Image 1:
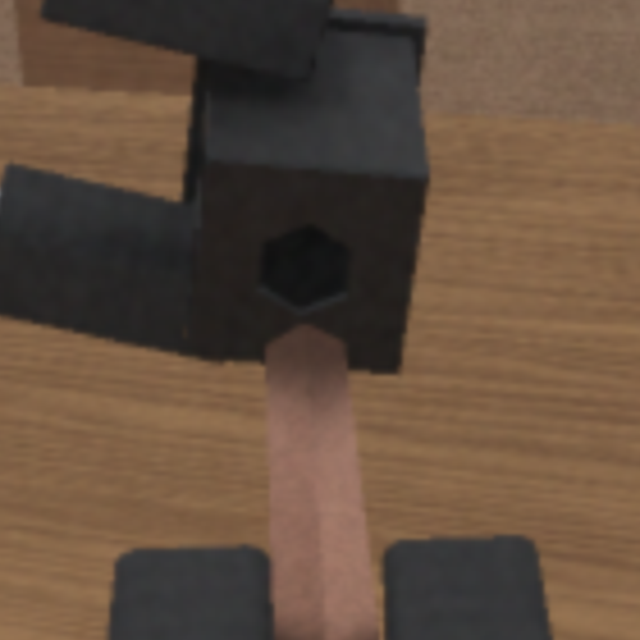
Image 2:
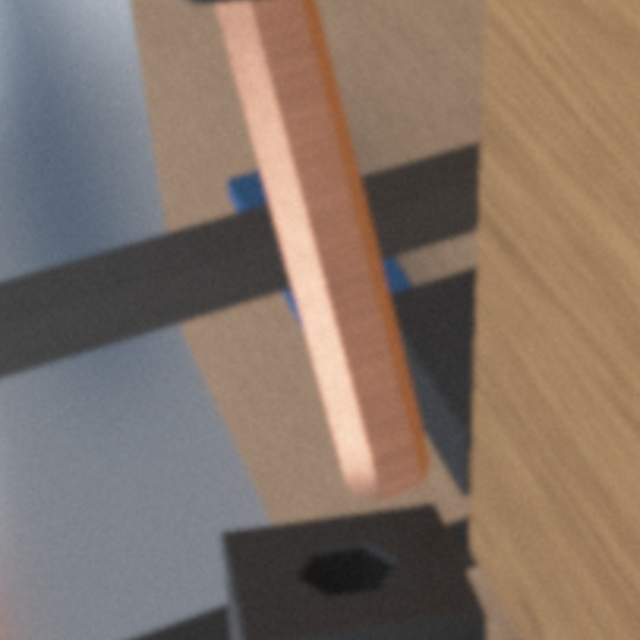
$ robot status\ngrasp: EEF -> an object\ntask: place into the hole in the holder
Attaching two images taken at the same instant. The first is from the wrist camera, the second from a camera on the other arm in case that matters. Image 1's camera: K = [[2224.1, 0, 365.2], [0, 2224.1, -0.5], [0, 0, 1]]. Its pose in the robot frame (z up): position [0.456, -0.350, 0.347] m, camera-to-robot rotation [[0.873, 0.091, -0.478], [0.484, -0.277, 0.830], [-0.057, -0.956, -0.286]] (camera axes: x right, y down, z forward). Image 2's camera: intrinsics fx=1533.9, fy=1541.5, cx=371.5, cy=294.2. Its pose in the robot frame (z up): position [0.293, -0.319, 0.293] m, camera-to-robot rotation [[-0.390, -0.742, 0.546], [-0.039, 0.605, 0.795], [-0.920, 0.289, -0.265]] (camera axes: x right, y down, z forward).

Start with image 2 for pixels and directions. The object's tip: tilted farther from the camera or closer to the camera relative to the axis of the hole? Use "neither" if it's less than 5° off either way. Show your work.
If it were straight, the object would be seen about 62° from end-on
It's seen about 60° from end-on
Its tail end leans 62 - 60 = 2° closer to the camera, so its tip points farther from the camera
So: neither
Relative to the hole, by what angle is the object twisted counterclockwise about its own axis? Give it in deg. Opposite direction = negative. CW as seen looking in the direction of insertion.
8
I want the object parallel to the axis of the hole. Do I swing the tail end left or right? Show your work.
Tip at [390, 476]
30 mm back along its center line: [312, 178]
If it were straight, that would be at [375, 166]
The difference has a component of 63.0 px left
At about 11.65 px/mm, that's 63.0 / 11.65 = 5.4 mm
Its tail end leans asin(5.4 / 30) = 10° that way, so its tip points right
So: Right
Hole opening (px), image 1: [305, 270]
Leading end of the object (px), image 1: [305, 365]
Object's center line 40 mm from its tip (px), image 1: [321, 580]
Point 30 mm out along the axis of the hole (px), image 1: [309, 461]
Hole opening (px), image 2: [346, 568]
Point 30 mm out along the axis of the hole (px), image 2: [328, 270]
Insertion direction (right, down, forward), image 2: [0.05, 0.93, 0.37]
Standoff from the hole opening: 8.9 mm
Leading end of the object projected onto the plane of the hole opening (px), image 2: [394, 558]
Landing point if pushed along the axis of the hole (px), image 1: [304, 313]
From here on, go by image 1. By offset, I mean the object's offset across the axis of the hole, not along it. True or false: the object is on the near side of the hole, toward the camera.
False
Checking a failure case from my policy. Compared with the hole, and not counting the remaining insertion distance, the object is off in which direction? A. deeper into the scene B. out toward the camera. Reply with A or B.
A
